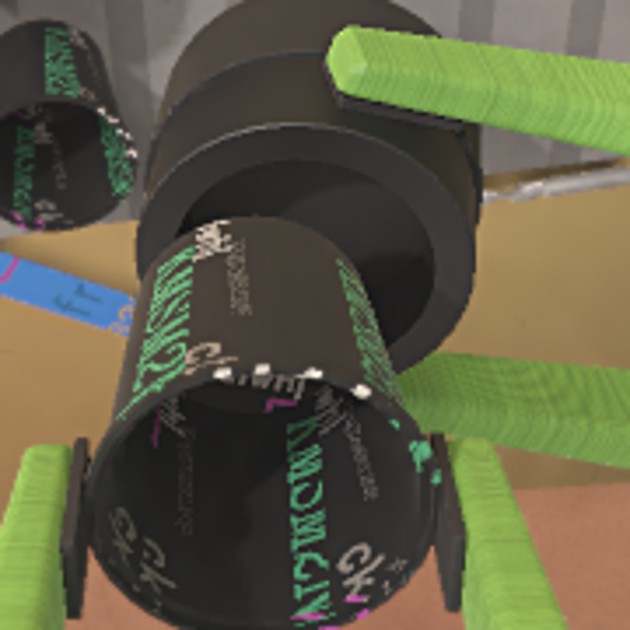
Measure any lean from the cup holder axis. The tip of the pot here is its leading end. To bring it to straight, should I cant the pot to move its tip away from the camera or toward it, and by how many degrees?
Tip toward the camera, 9°

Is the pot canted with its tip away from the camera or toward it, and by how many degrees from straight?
Tip away from the camera, 9°

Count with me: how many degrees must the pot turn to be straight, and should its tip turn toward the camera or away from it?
9 degrees, toward the camera.

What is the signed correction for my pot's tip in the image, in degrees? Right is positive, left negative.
7°

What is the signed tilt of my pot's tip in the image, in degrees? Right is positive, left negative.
-7°

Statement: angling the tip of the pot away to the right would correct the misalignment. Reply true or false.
true

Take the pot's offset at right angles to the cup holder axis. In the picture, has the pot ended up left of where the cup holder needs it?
Yes

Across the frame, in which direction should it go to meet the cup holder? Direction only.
right

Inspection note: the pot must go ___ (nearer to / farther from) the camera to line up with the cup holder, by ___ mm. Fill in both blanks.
Farther from, 4.4 mm
